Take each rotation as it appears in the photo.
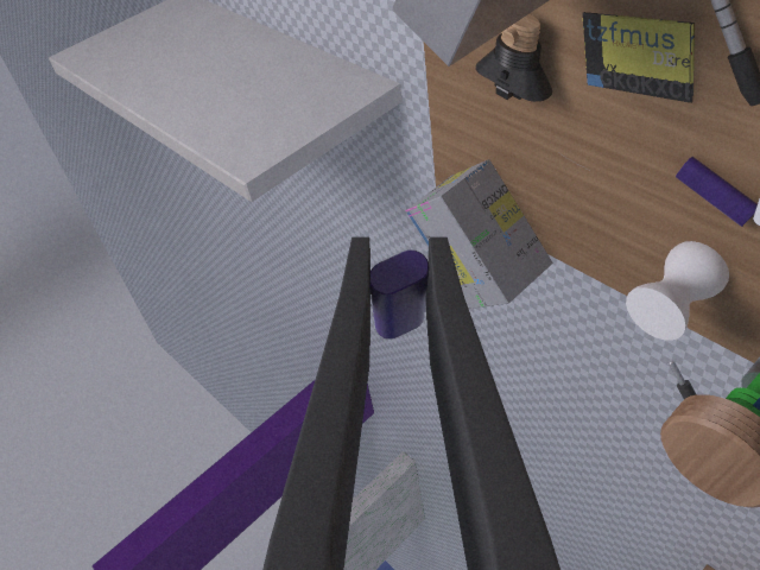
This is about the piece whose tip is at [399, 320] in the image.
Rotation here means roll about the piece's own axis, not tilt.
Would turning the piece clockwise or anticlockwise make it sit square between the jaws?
Clockwise
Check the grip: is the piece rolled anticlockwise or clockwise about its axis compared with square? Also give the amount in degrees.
26° anticlockwise
